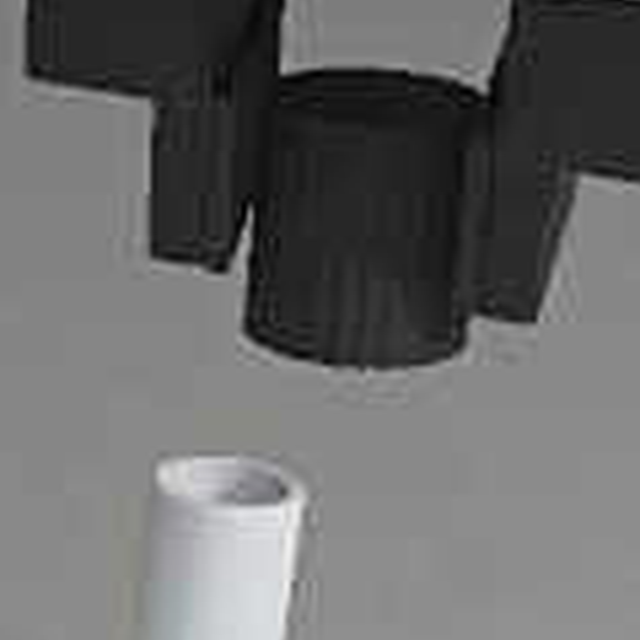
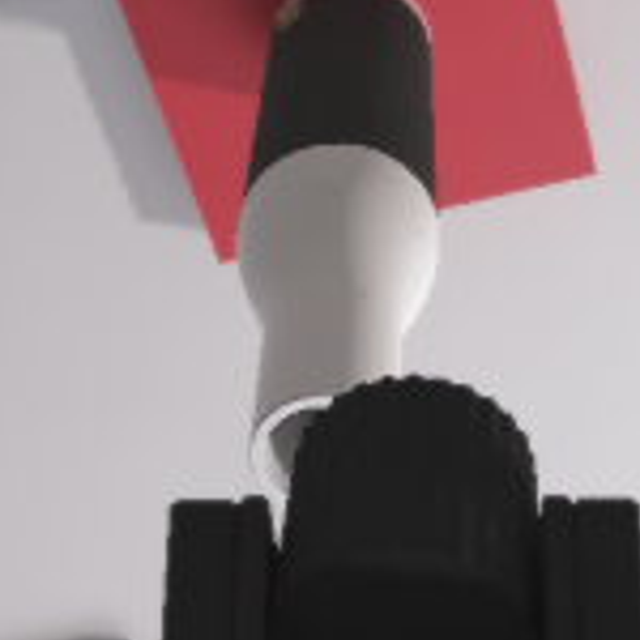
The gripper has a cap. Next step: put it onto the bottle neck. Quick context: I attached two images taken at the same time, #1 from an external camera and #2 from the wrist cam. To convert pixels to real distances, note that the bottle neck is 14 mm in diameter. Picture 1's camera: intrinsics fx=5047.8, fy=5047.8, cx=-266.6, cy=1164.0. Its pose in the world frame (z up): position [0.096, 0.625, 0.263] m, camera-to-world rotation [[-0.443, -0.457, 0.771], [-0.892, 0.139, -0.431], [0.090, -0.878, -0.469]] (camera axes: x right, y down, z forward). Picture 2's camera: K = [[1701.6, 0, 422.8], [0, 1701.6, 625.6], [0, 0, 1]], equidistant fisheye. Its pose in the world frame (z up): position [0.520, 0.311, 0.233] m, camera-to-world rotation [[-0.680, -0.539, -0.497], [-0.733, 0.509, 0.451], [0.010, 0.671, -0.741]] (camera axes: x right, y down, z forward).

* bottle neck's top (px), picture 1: (228,482)
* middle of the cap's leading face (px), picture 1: (354,334)
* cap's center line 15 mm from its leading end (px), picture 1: (370,171)
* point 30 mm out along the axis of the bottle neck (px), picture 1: (274,160)
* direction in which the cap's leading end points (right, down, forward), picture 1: [-0.04, 0.89, 0.46]
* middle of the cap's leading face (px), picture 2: (415,475)
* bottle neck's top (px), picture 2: (324,457)
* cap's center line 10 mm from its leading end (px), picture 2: (409,552)
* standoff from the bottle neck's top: 13.2 mm
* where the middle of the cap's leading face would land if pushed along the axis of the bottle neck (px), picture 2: (414,386)
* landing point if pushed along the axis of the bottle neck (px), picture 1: (333,472)

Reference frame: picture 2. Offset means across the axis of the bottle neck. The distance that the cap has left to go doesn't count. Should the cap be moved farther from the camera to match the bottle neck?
Yes

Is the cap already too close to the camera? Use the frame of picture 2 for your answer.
Yes
